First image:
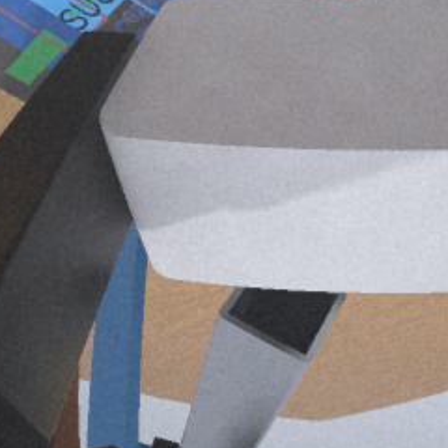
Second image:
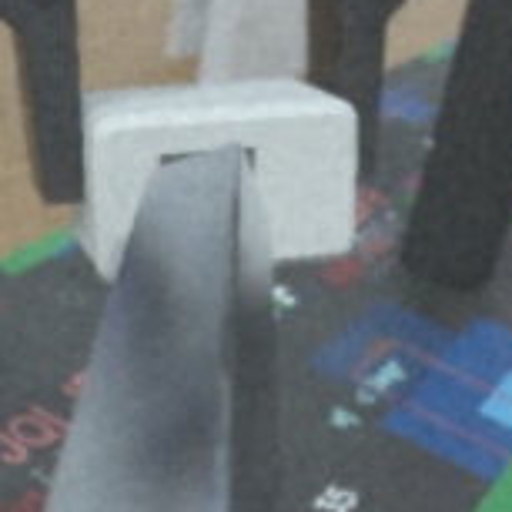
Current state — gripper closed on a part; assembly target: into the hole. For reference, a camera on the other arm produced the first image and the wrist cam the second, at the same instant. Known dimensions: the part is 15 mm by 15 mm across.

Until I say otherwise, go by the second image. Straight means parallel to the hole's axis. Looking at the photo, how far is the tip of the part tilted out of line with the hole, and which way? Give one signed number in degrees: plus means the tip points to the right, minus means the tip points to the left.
19°
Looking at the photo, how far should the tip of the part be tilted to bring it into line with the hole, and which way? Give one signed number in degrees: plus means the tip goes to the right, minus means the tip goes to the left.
-19°
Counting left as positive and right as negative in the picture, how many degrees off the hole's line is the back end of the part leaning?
19°
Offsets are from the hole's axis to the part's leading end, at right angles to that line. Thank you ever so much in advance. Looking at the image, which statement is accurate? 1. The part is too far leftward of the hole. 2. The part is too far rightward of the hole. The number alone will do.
1
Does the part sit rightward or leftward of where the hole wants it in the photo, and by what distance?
Leftward, 5 mm
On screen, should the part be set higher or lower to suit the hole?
lower
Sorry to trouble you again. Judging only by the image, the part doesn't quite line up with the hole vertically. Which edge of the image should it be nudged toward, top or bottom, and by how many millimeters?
Bottom, 5 mm
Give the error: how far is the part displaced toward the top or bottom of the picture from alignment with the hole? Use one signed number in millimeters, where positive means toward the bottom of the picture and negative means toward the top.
-5 mm
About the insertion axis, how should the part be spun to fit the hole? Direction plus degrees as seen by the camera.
CW 19°
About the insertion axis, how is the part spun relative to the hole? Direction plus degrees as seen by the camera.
CCW 19°
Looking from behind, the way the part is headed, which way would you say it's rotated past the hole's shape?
Counterclockwise.
